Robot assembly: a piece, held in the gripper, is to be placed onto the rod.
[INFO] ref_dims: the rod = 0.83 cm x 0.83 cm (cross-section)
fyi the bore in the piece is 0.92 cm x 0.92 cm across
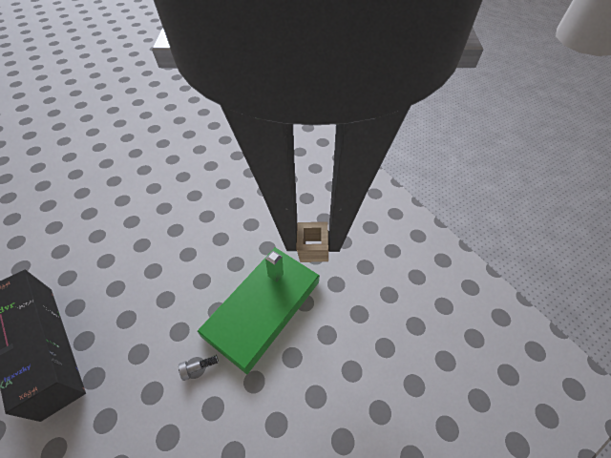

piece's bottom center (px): (314, 248)
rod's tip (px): (273, 256)
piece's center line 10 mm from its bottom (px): (313, 241)
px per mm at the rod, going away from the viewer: 1.2
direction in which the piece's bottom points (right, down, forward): [0.08, 0.44, 0.89]
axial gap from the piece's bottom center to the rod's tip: 39 mm
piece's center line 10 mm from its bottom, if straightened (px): (314, 238)
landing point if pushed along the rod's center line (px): (311, 282)

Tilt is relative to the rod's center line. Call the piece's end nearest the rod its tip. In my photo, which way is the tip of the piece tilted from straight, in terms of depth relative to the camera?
Away from the camera

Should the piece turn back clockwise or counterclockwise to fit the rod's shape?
clockwise

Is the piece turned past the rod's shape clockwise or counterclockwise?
counterclockwise

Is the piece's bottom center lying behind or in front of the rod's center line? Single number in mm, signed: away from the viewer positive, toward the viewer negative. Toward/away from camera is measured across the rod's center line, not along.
-21

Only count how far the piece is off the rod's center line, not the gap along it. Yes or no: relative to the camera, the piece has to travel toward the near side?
No
